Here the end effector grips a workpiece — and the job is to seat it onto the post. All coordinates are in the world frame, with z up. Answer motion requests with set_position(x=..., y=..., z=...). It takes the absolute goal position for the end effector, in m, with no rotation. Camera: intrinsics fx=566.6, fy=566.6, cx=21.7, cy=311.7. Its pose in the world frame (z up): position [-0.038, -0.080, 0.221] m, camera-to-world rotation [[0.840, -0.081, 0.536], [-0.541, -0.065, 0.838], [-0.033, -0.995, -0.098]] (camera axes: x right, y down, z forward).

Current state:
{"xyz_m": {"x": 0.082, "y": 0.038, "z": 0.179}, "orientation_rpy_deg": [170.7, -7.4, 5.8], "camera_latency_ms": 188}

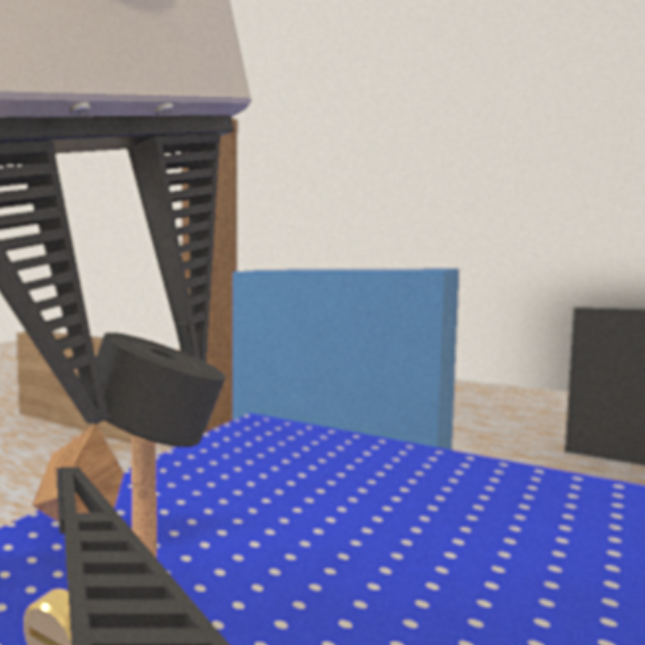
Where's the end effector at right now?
{"x": 0.082, "y": 0.038, "z": 0.179}
